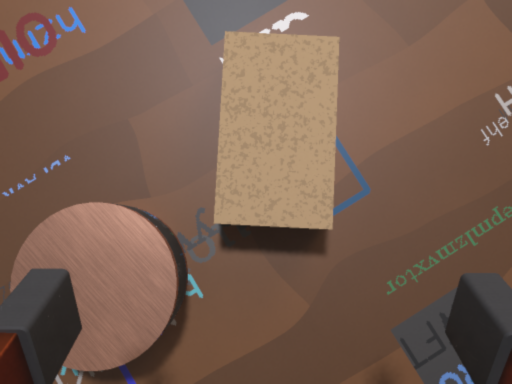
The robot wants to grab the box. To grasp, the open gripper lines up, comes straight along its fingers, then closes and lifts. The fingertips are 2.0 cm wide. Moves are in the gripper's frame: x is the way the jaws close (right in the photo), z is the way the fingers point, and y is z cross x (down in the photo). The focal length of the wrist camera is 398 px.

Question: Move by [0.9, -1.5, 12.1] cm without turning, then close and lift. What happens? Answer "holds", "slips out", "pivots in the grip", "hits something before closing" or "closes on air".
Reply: holds
